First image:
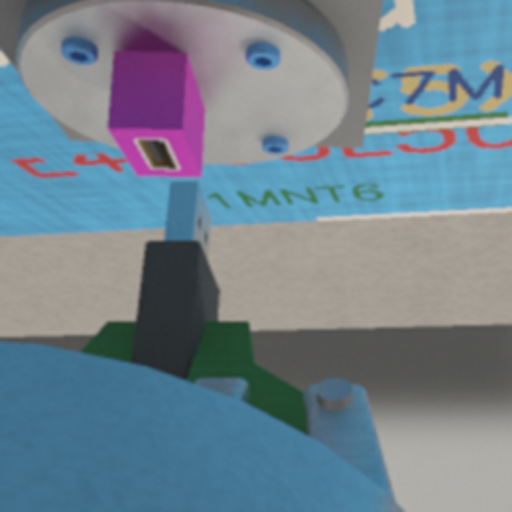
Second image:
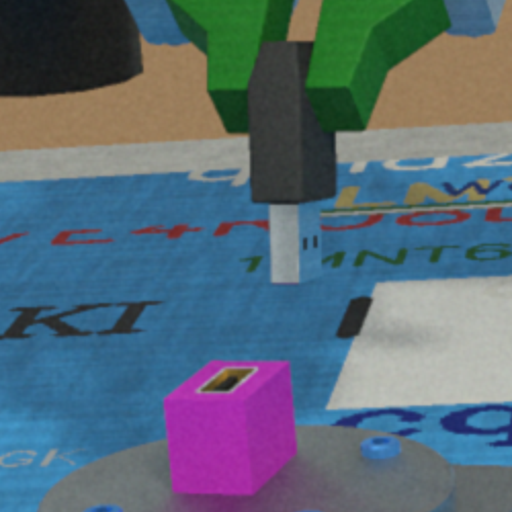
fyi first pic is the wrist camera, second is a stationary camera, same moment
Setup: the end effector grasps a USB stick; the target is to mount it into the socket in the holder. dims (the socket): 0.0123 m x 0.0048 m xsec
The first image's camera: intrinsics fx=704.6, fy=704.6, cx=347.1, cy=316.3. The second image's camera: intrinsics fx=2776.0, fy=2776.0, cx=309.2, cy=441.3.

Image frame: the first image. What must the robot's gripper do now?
Tilt the USB stick's rear end 2 deg to the right and 10 deg further from the camera, pivoting on its tip. Twist it 2 deg clockwise, as seen from its rear end. Shift the USB stick 6 mm to the left and 12 mm further from the camera. Then push it straight in.
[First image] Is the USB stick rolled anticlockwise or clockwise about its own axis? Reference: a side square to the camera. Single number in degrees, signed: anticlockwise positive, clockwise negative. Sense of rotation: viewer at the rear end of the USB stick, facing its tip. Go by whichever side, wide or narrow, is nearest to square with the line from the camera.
14
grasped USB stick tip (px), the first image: (191, 200)
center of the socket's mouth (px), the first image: (158, 154)
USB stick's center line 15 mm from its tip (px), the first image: (184, 282)
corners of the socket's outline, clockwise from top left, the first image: (136, 139), (164, 140), (177, 168), (152, 168)
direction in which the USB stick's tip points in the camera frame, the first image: [0.00, -0.93, 0.37]
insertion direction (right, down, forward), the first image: [0.01, -0.98, 0.20]
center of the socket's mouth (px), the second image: (227, 380)
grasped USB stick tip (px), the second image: (296, 280)
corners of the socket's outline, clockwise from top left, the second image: (197, 391), (226, 368), (256, 368), (227, 392)
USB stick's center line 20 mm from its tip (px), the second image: (293, 147)
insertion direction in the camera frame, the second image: [0.08, 0.95, 0.30]
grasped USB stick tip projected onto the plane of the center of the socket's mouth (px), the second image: (303, 361)
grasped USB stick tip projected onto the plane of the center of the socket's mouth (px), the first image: (195, 129)
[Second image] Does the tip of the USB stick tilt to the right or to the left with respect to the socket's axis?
left
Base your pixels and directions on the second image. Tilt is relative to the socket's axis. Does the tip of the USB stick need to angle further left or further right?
Further right
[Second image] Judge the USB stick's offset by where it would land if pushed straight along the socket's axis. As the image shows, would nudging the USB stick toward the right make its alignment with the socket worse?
Yes
